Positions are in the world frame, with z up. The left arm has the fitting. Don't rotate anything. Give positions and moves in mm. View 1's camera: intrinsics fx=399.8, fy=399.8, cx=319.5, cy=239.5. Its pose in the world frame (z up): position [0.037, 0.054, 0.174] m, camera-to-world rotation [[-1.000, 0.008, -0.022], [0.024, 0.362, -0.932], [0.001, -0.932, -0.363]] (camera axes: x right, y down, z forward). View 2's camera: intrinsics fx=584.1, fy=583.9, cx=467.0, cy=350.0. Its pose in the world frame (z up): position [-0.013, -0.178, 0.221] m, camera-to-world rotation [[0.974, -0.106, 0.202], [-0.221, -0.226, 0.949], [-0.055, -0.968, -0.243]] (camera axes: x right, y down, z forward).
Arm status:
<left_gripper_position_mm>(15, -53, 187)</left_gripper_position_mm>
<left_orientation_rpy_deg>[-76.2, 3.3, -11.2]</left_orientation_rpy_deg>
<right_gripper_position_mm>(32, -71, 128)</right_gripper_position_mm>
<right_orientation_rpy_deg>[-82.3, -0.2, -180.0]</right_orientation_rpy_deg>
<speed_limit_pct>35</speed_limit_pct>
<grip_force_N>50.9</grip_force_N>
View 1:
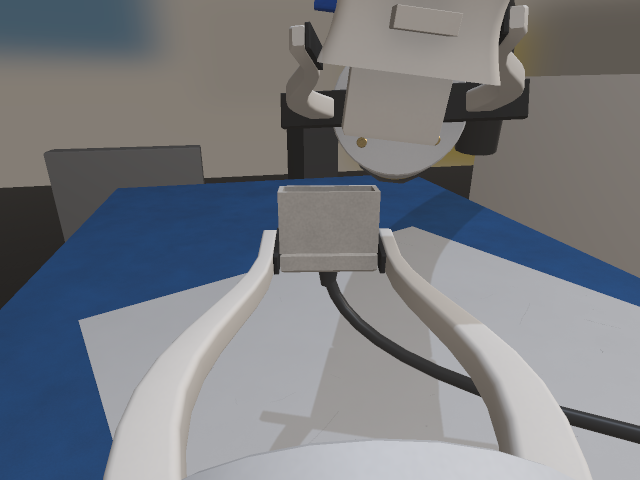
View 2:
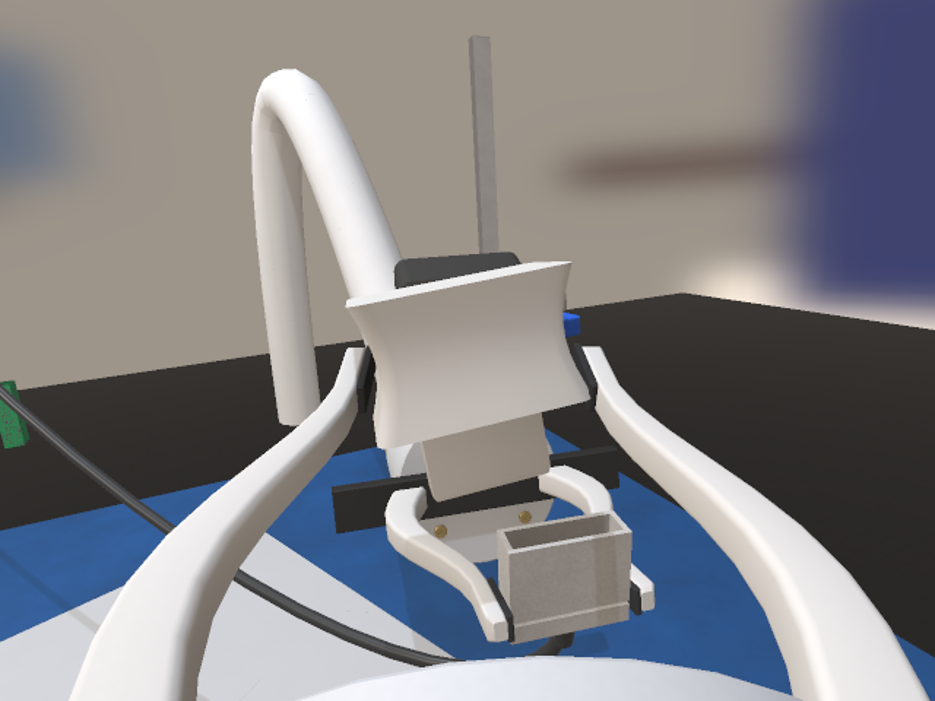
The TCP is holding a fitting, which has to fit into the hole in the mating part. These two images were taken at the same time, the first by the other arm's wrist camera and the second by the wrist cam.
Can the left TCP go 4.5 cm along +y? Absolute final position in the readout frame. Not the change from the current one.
(15, -8, 187)

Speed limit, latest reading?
35%
